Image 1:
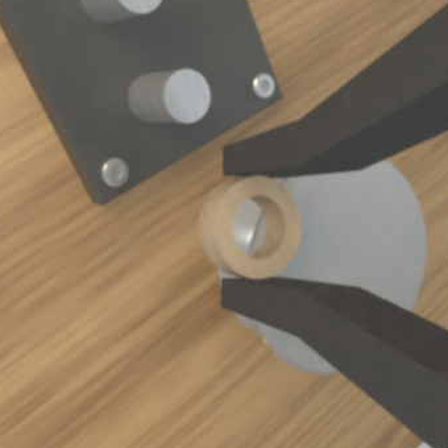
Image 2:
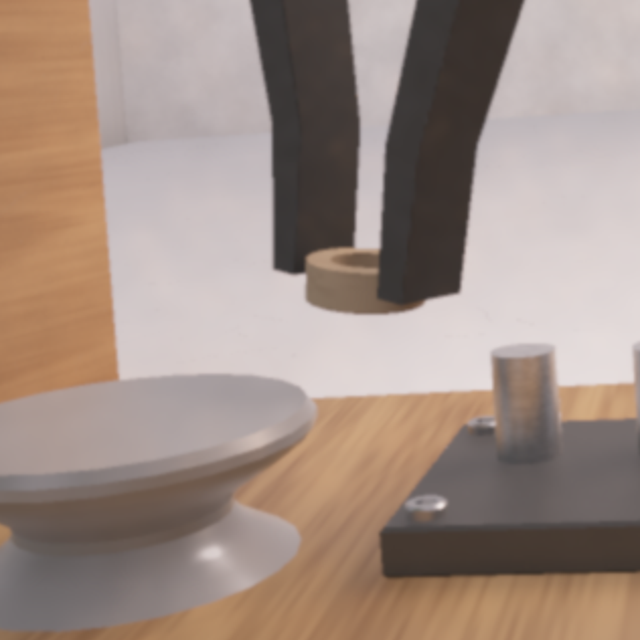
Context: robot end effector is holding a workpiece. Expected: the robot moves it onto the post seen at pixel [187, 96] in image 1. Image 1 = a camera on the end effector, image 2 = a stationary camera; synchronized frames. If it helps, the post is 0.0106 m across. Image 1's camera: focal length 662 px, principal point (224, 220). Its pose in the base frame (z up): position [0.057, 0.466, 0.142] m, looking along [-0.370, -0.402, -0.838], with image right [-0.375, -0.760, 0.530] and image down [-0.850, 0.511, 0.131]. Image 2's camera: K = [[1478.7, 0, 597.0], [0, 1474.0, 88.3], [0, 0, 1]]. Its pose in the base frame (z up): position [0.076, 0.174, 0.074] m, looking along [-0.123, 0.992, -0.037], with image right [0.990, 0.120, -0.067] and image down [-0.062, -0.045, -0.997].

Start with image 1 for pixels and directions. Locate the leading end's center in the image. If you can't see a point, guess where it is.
(241, 227)
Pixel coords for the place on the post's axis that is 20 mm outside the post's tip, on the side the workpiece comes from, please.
(242, 93)
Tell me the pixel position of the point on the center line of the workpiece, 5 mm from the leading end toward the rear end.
(254, 227)
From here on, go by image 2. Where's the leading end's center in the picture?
(365, 300)
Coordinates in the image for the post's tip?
(522, 350)
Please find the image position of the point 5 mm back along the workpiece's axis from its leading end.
(367, 271)
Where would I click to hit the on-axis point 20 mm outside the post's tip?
(514, 226)
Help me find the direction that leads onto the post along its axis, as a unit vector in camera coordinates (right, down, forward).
[0.07, 1.00, 0.04]
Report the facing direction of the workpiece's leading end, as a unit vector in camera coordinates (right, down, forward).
[-0.06, 0.99, 0.09]
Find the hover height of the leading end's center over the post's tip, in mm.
8.3 mm
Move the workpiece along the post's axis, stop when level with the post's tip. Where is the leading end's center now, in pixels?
(369, 350)
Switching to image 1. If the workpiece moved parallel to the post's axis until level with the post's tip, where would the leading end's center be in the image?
(219, 221)
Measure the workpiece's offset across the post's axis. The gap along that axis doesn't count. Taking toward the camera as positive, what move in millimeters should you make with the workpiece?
10.8 mm
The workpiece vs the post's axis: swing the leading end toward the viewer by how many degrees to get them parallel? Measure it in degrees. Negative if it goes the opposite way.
3
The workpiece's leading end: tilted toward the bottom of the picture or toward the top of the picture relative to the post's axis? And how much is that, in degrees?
Down, 8°
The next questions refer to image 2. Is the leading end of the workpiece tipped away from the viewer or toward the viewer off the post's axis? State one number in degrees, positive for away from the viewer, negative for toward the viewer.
4
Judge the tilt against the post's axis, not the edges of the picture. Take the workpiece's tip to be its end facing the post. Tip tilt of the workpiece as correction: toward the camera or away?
As correction, the tip should be tilted 4° toward the camera.
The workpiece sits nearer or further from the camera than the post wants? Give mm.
Further, 10.9 mm.
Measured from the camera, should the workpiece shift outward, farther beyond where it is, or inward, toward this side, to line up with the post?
Inward
